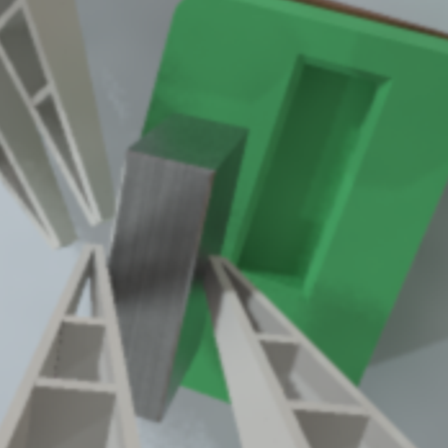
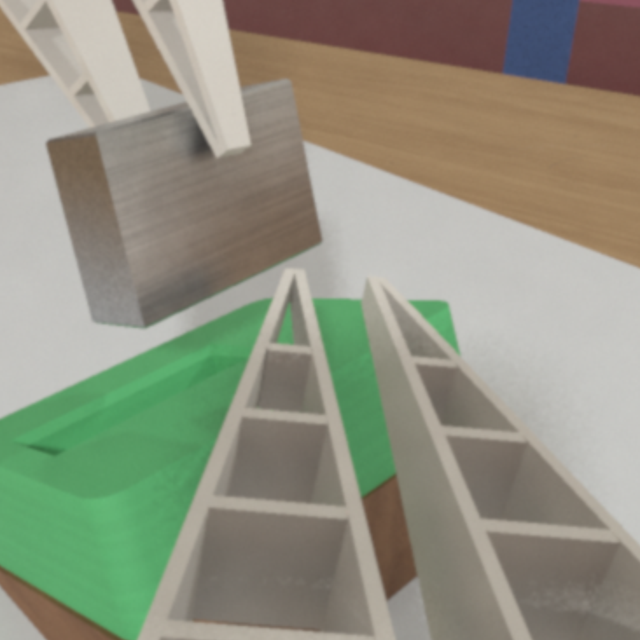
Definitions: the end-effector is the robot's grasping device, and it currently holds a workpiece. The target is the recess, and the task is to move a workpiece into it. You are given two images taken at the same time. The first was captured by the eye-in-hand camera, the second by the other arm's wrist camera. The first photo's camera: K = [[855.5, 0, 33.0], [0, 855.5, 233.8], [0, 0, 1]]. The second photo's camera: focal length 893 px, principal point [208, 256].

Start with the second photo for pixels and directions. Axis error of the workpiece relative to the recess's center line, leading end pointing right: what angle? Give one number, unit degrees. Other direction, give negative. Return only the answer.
-2.1

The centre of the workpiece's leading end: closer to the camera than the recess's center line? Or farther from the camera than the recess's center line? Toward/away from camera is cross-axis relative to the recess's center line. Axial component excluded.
Closer

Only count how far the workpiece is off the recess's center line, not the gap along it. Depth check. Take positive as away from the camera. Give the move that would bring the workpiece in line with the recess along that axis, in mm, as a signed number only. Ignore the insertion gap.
+10.4

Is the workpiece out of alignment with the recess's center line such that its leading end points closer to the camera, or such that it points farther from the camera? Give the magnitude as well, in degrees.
3.2° farther

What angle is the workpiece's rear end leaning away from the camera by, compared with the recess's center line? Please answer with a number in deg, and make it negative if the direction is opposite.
-3.2

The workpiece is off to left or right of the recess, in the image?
Right

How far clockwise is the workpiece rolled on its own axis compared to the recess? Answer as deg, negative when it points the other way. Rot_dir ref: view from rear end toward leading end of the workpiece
-4.8

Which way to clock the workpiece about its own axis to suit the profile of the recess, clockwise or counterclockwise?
Clockwise

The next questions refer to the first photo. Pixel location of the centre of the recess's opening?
[302, 184]

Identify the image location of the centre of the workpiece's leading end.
[188, 233]

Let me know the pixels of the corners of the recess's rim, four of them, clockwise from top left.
[304, 64], [380, 84], [301, 293], [234, 271]

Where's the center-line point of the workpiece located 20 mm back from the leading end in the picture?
[164, 265]

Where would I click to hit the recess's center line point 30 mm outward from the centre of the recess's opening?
[295, 228]

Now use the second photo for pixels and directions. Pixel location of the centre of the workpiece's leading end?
[215, 281]

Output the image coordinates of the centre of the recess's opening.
[143, 392]

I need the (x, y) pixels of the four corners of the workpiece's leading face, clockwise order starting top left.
[97, 323], [269, 244], [319, 245], [145, 329]

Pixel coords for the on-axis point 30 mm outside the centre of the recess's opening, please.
[103, 257]

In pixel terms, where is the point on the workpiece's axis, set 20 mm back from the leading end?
[192, 183]

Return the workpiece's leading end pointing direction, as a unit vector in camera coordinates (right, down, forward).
[0.22, 0.95, 0.22]

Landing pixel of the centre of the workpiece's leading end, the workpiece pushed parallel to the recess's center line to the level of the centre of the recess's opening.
[241, 379]

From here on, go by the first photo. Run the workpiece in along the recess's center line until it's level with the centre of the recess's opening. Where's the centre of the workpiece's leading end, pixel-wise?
[203, 203]

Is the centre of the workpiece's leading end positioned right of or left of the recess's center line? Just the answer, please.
Left

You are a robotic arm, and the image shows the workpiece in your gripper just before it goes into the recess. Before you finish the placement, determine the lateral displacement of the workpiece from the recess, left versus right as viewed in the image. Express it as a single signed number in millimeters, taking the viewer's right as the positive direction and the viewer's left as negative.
-19.6 mm
